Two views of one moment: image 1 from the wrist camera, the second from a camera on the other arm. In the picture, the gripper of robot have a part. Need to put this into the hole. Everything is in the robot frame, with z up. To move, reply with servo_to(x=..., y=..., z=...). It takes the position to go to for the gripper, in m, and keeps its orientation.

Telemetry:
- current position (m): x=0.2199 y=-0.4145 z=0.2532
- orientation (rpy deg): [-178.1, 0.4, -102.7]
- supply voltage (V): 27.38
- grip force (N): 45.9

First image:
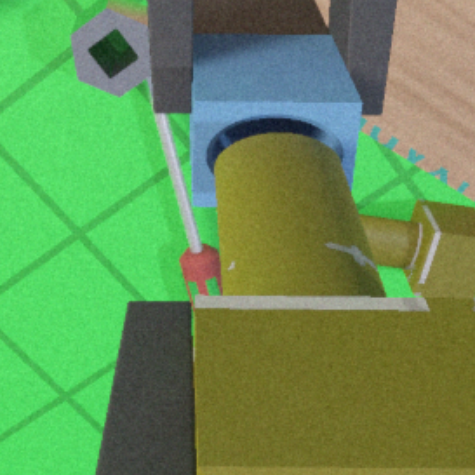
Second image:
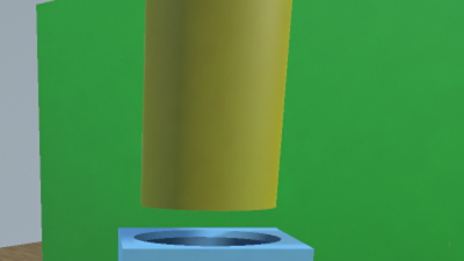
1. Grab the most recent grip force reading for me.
45.9 N
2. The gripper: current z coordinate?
0.2532
